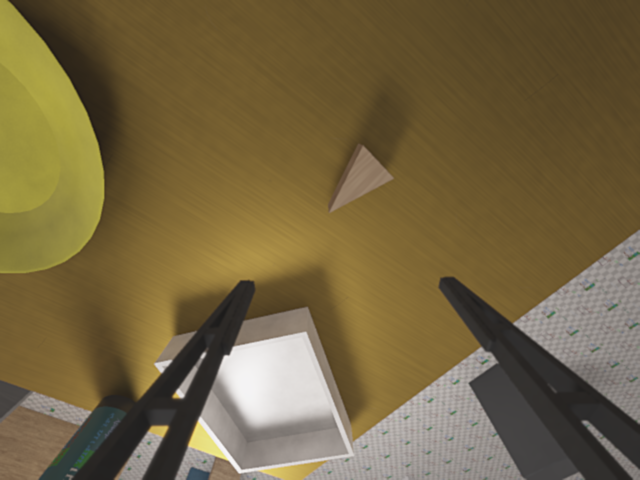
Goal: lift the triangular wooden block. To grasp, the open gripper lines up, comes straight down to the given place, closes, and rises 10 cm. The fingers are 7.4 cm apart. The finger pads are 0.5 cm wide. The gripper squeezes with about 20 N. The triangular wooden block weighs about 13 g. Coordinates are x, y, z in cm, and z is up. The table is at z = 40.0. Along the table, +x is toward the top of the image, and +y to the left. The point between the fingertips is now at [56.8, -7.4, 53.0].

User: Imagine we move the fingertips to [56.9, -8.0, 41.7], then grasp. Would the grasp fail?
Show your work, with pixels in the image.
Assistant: Open fingertips: [294, 202] and [385, 201]
Their height above the table: 1.7 cm
Way in: clear.
The fingers overlap it by 0.7 cm from their tips.
Width at the pads: 1.4 cm
Once gripped, the pads press on it about 20° from head-on.
Weight: about 13 g
Center of mass: [359, 177], 2.4 cm horizontally from the middle of where it's gripped
The pads can hold that.
Answer: No.

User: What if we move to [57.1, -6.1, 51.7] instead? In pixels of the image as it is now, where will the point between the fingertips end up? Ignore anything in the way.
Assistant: [314, 261]

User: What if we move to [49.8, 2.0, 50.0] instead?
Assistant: [186, 348]
